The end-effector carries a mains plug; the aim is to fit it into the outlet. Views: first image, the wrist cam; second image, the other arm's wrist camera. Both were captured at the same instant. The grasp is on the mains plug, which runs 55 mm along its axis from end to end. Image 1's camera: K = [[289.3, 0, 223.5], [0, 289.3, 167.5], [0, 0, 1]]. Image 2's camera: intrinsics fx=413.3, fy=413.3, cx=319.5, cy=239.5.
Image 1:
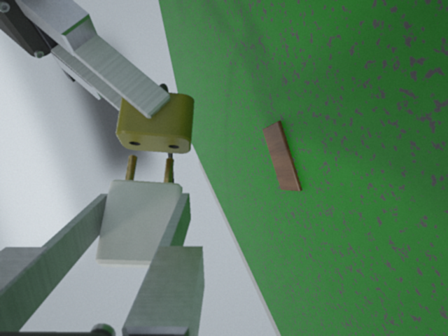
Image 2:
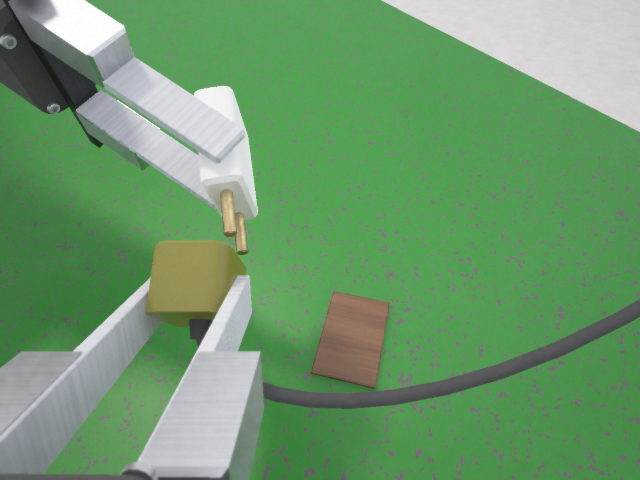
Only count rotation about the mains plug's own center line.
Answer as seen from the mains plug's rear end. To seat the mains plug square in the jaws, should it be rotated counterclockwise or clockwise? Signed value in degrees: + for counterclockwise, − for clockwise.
9.8

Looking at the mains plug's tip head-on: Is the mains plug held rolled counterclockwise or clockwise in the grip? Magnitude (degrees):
9.8° counterclockwise
